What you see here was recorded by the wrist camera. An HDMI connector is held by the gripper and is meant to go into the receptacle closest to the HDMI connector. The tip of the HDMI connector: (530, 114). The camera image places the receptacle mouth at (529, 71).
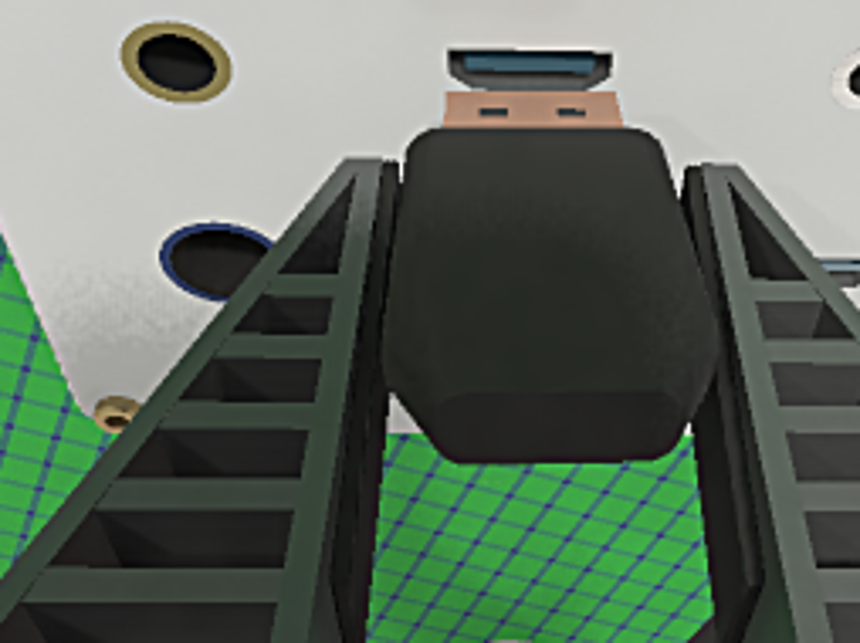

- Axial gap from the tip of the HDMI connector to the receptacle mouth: 5.5 mm

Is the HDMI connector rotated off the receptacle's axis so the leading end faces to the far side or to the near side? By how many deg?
Far side, 16°

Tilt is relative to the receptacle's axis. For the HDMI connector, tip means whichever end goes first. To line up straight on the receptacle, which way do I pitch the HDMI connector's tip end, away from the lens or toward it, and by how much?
Toward the lens, 16°
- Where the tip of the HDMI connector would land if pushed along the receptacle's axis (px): (529, 71)
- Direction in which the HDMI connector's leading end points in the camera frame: [-0.06, -0.44, 0.89]

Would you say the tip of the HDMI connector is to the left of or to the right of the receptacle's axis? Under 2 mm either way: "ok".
ok
